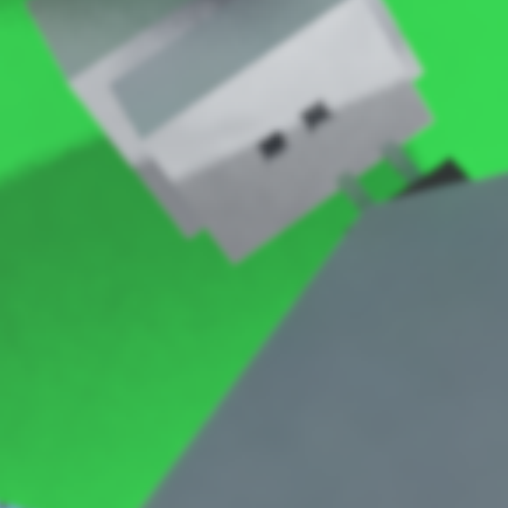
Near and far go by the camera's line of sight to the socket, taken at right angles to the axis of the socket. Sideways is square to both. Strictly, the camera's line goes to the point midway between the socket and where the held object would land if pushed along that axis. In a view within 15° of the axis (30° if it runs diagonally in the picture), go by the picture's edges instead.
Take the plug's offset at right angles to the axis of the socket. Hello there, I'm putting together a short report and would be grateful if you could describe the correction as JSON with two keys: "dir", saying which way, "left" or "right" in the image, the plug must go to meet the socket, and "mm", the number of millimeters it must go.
{"dir": "left", "mm": 2.4}
